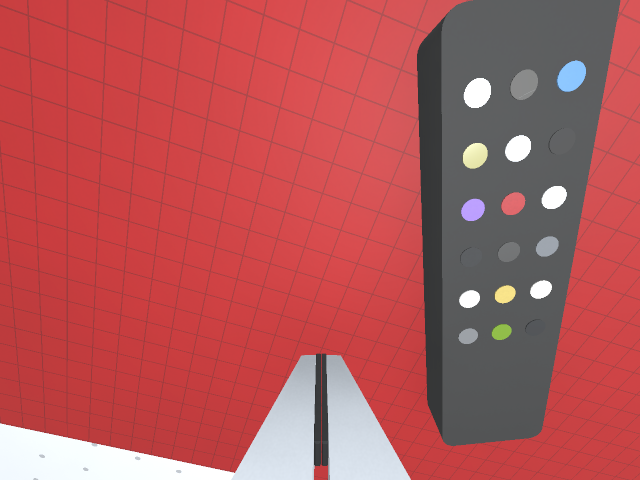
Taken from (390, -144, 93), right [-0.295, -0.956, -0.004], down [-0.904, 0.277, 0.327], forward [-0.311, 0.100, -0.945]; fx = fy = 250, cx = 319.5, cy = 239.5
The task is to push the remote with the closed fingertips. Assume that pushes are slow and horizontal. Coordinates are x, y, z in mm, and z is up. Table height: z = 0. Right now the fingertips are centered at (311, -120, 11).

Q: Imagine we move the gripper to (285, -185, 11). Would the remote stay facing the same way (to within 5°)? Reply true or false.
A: false
